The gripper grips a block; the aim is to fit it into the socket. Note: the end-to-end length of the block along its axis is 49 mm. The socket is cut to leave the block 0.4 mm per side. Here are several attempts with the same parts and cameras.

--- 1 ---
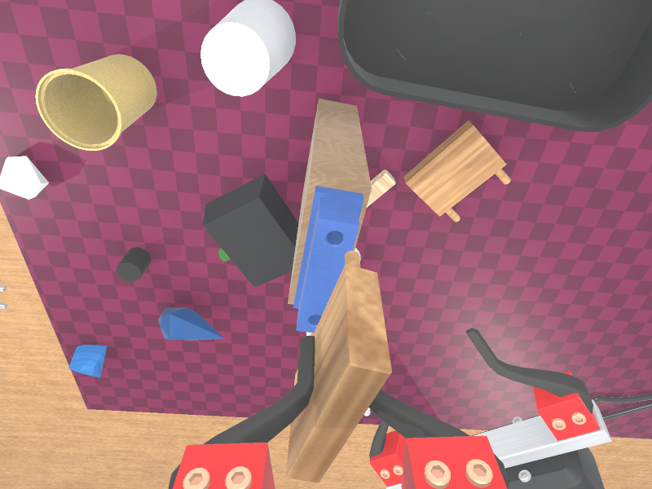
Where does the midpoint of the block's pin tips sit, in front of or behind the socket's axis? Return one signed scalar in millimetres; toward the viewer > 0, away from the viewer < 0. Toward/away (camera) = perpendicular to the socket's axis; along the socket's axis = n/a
-0.6

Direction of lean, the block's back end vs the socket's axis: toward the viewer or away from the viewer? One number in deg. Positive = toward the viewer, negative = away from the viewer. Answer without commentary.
0

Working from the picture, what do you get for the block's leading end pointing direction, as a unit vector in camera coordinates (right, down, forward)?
[0.00, -0.56, 0.83]

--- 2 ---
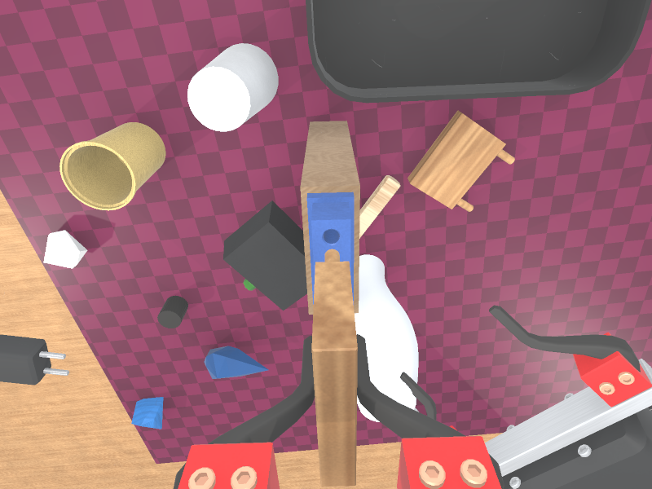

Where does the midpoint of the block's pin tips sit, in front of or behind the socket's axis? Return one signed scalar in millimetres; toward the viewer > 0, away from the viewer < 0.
0.0

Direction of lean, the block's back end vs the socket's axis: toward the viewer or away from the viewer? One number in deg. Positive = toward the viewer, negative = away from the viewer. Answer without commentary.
0

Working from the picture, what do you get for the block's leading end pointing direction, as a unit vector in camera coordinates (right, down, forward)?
[-0.02, -0.49, 0.87]

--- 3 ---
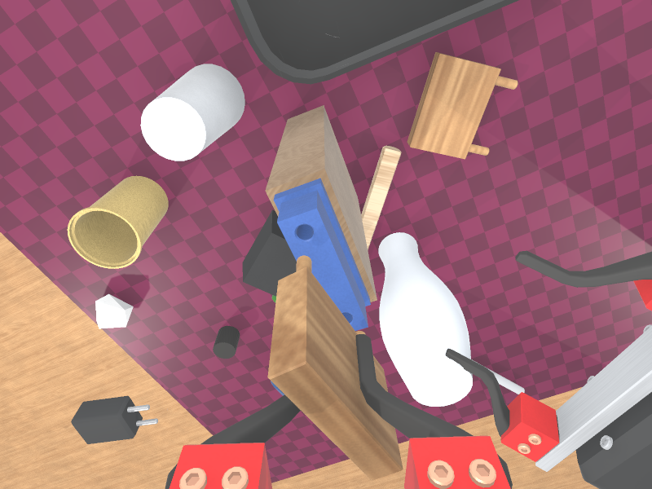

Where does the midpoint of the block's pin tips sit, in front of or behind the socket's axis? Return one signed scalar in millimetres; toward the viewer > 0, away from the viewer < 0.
-6.9

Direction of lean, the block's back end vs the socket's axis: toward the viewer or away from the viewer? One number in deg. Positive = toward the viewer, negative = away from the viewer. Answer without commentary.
-2

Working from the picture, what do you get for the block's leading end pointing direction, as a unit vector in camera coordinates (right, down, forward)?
[-0.05, -0.53, 0.84]

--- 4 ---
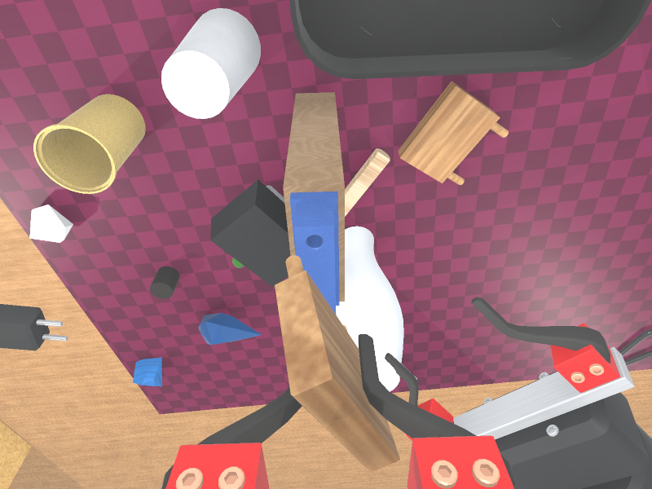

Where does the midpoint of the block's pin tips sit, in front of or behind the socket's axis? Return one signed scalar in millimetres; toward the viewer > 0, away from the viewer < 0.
5.6

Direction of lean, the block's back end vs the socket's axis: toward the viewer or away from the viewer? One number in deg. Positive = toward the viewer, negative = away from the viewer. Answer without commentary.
1

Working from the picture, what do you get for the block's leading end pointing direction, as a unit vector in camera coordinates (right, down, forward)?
[-0.21, -0.59, 0.77]

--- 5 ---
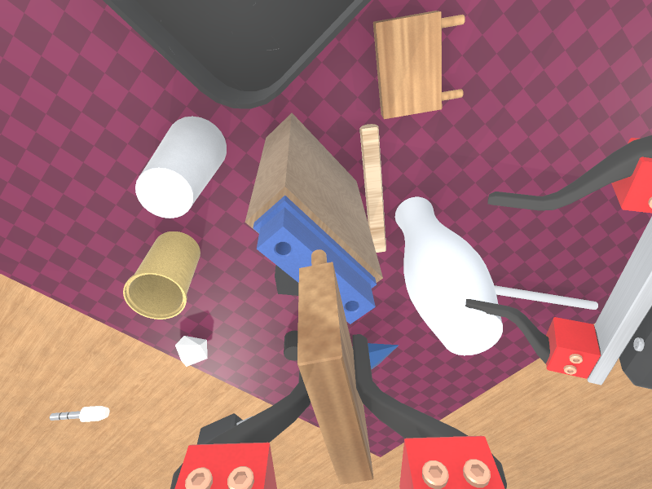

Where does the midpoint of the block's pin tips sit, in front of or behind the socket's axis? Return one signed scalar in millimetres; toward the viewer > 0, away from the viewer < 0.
3.0

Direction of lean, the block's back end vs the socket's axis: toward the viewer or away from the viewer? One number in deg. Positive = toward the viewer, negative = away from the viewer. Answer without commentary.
0

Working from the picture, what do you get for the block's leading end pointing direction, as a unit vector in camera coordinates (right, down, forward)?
[-0.06, -0.54, 0.84]
